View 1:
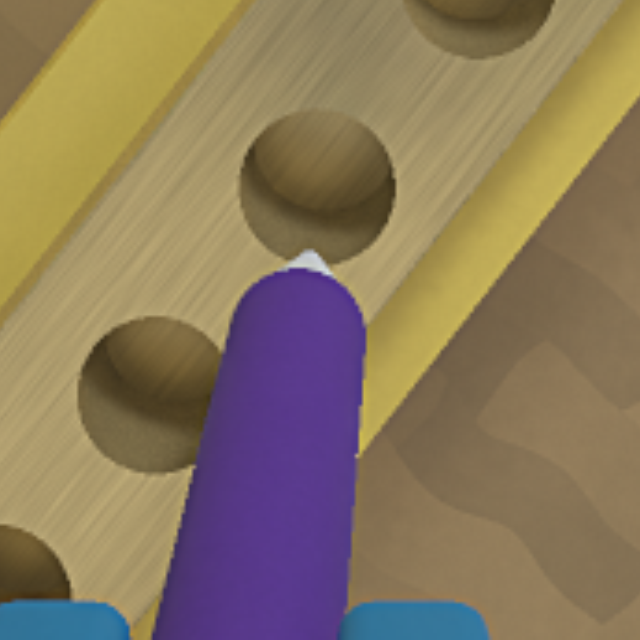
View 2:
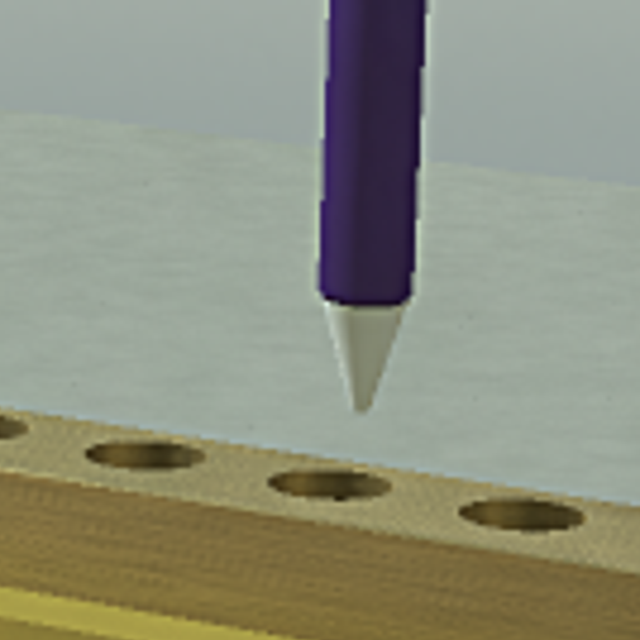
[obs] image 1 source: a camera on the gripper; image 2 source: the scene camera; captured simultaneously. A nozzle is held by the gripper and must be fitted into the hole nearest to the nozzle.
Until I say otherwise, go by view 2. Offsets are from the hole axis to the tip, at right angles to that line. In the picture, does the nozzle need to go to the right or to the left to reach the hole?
It needs to go to the left.
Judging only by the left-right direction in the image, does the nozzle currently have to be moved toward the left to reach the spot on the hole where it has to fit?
Yes
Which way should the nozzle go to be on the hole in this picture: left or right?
left
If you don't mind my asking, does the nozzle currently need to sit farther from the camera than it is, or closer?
closer
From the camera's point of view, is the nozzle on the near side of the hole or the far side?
The far side.
